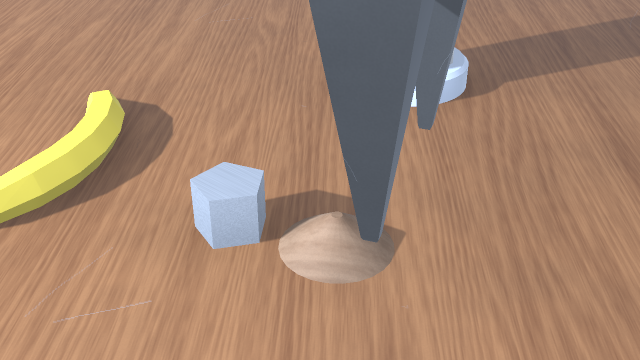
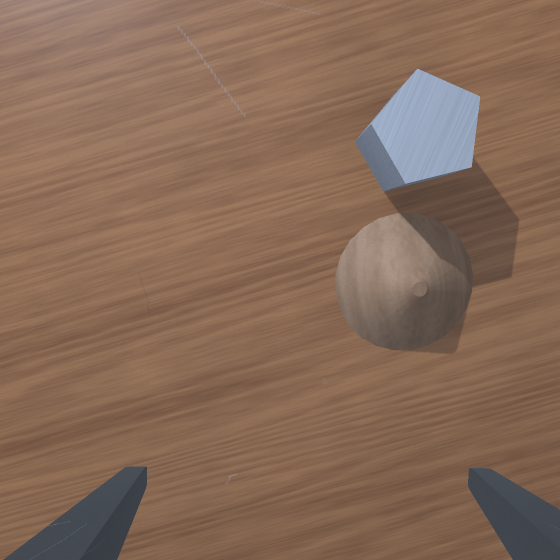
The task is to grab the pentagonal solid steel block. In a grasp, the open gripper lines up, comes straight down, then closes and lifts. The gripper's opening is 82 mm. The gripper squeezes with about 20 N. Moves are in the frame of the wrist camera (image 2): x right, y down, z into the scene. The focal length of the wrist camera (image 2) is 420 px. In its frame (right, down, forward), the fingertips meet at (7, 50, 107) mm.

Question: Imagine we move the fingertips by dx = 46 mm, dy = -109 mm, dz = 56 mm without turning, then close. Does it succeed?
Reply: Yes

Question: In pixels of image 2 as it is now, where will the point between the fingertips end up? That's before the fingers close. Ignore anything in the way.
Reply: (418, 127)

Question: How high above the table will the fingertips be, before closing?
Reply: 10 mm
